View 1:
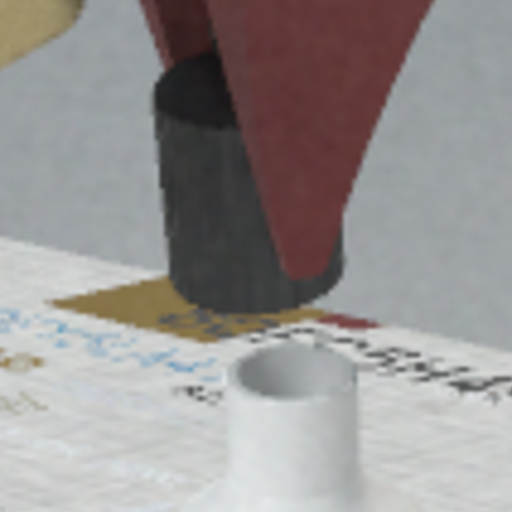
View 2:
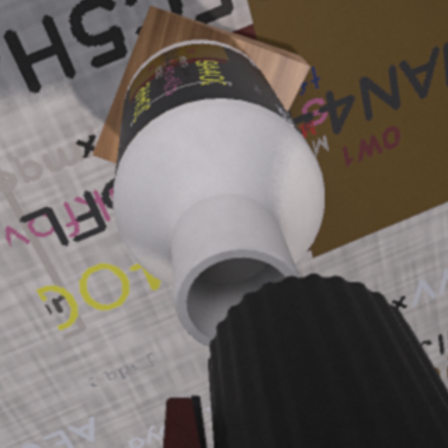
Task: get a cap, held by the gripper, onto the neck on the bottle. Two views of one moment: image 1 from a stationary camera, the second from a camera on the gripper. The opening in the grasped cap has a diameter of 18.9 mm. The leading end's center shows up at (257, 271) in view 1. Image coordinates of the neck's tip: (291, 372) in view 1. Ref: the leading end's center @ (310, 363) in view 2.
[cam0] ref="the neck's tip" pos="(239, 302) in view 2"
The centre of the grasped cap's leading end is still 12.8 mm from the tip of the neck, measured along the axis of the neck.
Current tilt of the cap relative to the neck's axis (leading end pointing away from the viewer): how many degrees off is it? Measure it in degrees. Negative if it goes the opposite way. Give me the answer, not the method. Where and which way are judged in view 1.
4
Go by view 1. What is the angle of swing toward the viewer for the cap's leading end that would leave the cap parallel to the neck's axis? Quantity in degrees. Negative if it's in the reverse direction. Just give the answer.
4
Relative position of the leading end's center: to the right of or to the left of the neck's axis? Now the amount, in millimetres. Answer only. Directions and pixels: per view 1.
left, 4 mm
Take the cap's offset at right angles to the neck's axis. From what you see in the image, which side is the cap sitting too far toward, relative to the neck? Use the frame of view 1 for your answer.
The left
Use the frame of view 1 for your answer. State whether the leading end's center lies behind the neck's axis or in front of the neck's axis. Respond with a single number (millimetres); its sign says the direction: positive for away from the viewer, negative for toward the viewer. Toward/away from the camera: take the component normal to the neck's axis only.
5
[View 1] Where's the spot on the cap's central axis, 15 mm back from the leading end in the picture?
(248, 174)
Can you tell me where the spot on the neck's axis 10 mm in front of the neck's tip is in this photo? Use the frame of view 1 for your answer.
(288, 306)
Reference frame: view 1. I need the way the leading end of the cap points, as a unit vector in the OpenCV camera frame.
[0.09, 0.85, 0.52]
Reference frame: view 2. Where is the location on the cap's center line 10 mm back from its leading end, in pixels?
(332, 434)
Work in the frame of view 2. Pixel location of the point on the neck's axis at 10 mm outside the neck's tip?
(251, 356)
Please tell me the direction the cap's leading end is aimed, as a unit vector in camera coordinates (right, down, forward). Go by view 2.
[0.08, -0.29, 0.95]
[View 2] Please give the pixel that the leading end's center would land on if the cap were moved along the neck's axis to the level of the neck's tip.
(285, 291)
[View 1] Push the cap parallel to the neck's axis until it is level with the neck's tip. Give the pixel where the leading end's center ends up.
(261, 356)
